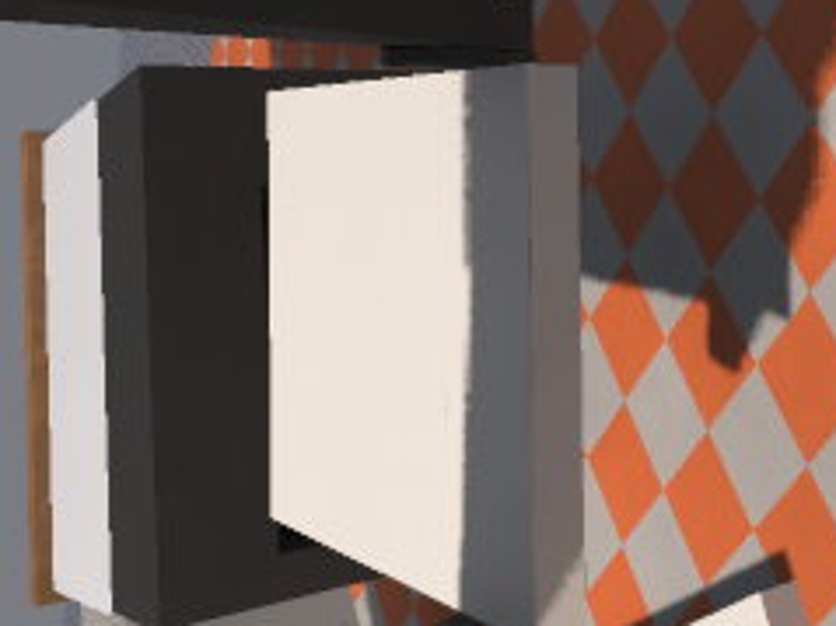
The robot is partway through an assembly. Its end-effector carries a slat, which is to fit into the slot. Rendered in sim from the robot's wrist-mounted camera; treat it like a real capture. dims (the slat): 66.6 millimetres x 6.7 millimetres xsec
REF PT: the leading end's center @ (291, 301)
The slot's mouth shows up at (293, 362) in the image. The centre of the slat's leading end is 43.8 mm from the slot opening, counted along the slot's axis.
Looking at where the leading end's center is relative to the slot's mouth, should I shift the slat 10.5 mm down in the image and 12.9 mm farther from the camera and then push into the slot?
Not yet. Tilt the slat's rear end 9 degrees up in the image and 3 degrees closer to the camera, pivoting on its leading end. Then make that move, and guide it straight in.
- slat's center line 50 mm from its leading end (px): (440, 328)
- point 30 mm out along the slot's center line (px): (351, 355)
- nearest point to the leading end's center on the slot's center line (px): (381, 352)
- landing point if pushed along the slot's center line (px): (213, 319)
